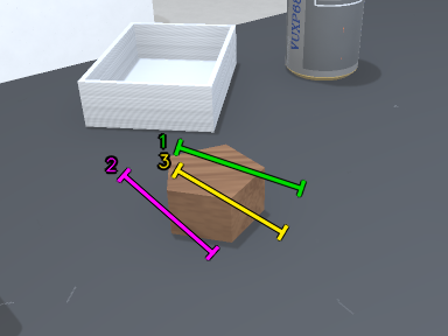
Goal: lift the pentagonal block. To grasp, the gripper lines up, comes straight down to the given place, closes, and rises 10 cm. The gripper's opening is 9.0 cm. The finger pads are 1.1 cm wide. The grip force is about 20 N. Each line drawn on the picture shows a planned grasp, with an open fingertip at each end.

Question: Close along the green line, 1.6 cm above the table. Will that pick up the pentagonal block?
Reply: No.
